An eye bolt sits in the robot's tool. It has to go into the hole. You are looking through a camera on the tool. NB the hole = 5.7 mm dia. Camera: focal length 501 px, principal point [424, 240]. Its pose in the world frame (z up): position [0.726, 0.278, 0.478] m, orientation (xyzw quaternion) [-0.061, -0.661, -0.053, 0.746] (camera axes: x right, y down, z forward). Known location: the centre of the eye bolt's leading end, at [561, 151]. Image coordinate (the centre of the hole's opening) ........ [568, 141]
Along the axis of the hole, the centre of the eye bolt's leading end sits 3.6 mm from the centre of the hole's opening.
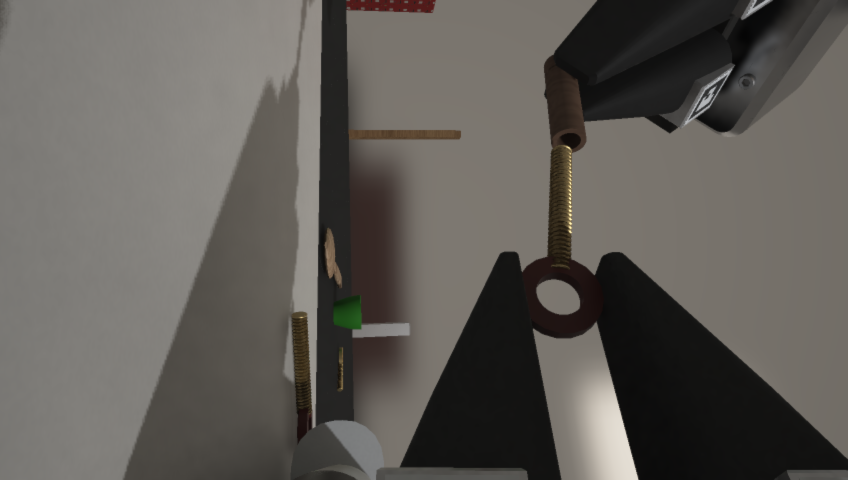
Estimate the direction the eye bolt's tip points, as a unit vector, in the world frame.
[-0.64, -0.73, 0.24]
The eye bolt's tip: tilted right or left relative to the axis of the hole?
right
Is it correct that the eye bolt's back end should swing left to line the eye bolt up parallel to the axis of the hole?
no
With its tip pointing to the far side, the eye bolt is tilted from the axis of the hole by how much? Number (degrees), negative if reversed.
0
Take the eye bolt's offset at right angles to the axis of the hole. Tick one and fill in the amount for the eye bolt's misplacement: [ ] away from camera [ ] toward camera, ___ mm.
Toward camera, 0.8 mm
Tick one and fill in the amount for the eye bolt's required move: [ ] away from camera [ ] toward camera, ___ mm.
Away from camera, 0.8 mm
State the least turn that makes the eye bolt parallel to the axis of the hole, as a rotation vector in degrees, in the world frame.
[3, -4, -2]
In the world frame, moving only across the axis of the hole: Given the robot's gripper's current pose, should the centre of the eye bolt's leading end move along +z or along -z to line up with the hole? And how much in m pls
+z, 0.0021 m
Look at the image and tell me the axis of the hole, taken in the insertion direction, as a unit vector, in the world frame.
[-0.68, -0.72, 0.16]
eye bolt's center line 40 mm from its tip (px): [558, 301]
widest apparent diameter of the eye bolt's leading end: 21 px
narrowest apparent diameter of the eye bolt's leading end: 14 px
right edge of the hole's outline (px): [580, 139]
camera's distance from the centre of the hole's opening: 12.9 cm
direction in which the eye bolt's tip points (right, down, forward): [0.16, -0.83, 0.54]
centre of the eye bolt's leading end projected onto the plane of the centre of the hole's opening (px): [560, 140]
